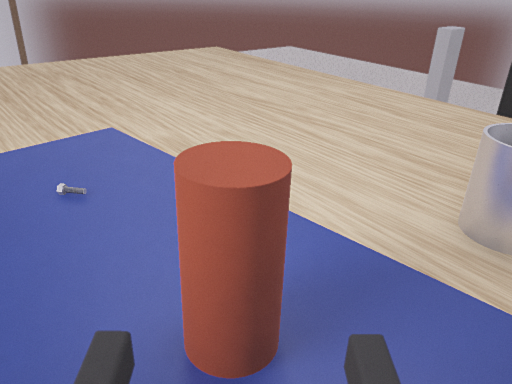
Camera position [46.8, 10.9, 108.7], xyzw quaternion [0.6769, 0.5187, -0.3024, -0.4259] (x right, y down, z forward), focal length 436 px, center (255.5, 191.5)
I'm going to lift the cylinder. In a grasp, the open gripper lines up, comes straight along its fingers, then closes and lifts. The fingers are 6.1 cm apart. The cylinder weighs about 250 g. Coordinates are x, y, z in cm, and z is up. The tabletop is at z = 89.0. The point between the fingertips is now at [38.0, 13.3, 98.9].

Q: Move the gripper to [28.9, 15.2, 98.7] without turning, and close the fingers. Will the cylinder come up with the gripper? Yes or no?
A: Yes

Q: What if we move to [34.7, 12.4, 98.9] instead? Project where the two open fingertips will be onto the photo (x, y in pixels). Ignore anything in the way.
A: [102, 280] and [279, 283]

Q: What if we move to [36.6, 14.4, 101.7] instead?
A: [163, 233] and [371, 237]

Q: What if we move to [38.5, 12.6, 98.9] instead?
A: [109, 367] and [333, 369]
